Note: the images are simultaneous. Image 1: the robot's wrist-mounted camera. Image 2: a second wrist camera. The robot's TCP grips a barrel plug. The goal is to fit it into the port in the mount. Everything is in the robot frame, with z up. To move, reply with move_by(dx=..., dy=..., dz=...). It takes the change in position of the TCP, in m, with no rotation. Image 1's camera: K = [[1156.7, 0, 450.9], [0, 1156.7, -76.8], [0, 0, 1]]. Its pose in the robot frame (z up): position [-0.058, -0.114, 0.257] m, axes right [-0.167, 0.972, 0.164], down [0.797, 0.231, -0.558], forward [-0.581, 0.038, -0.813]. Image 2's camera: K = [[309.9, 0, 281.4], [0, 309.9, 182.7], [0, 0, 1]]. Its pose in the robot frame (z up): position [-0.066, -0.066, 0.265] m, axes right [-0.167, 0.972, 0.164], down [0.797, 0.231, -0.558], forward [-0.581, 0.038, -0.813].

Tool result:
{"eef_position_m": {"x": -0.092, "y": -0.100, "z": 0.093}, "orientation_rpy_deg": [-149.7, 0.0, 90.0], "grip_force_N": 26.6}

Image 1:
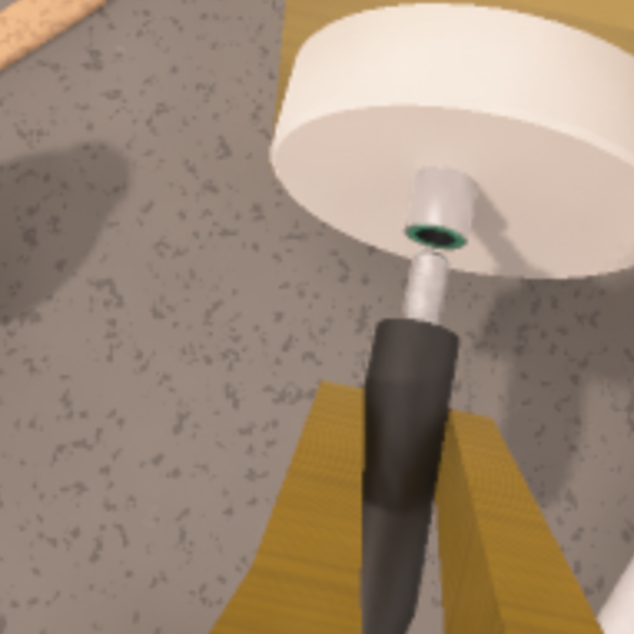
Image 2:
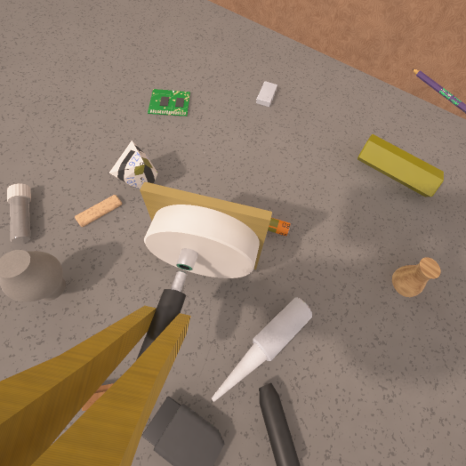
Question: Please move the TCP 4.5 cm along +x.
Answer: move_by(dx=0.045, dy=0.000, dz=0.000)
